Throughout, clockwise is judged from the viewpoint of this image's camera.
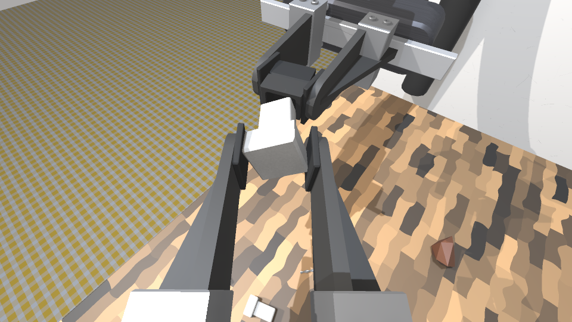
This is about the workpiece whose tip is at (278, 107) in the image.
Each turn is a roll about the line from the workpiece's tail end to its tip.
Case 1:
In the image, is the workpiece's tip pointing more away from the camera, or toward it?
Away

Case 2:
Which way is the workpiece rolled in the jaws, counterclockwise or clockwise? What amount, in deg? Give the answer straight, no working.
21° counterclockwise

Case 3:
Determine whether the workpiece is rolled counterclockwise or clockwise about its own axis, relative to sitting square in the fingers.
Counterclockwise
